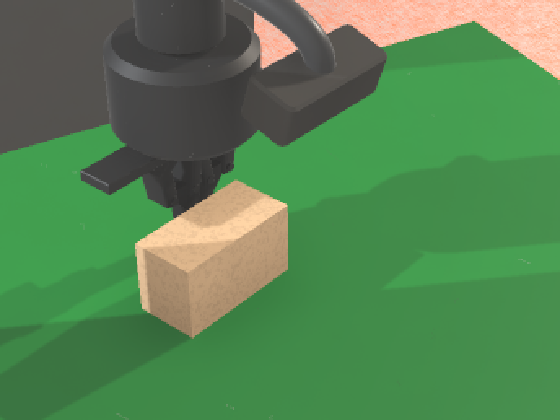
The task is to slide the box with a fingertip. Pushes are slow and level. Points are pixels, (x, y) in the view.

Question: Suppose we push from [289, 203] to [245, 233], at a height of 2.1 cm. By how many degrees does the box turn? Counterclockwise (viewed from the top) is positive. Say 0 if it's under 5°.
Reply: 0
